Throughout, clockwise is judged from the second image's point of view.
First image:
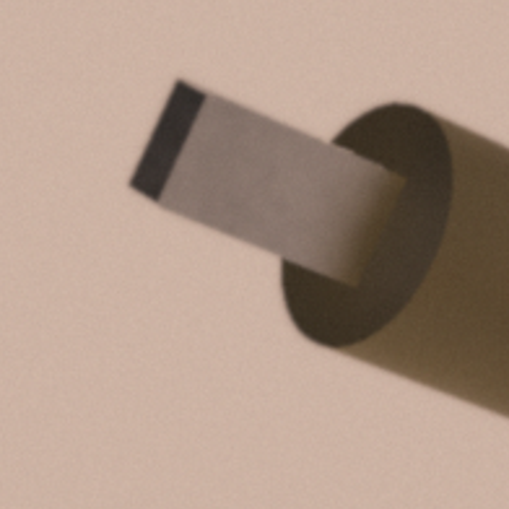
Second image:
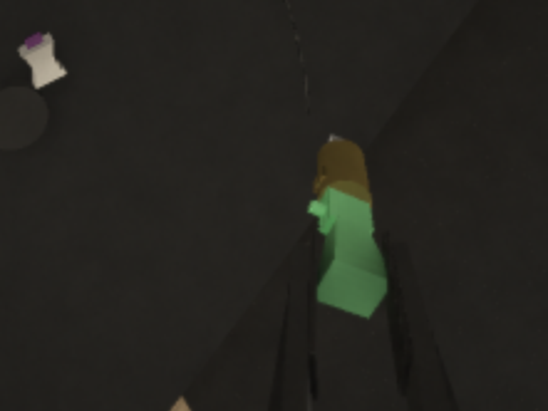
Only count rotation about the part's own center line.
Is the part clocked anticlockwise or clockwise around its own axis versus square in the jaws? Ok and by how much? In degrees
clockwise, 26 degrees
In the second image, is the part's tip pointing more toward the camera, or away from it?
away
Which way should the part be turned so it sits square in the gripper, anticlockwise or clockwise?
anticlockwise
